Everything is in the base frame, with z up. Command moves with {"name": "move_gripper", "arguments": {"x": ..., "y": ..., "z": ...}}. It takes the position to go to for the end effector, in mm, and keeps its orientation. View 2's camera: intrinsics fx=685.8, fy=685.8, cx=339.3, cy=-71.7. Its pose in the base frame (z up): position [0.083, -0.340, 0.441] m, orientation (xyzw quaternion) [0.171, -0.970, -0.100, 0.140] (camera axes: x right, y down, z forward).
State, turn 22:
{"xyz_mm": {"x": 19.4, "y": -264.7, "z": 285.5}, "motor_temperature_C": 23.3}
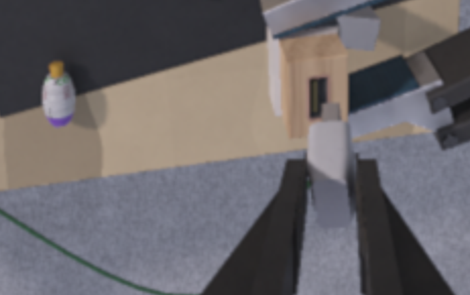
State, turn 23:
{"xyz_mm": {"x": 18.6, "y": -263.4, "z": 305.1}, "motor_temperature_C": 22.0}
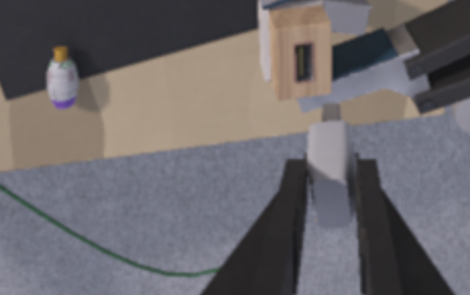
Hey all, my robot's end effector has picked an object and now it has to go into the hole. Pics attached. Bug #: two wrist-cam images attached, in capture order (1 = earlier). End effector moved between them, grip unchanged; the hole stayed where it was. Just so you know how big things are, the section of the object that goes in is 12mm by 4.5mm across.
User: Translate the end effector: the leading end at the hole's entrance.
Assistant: {"name": "move_gripper", "arguments": {"x": 21.6, "y": -265.7, "z": 275.4}}
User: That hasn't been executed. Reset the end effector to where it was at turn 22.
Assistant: {"name": "move_gripper", "arguments": {"x": 19.4, "y": -264.7, "z": 285.5}}
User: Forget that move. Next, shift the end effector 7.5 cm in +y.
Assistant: {"name": "move_gripper", "arguments": {"x": 18.6, "y": -188.4, "z": 305.1}}
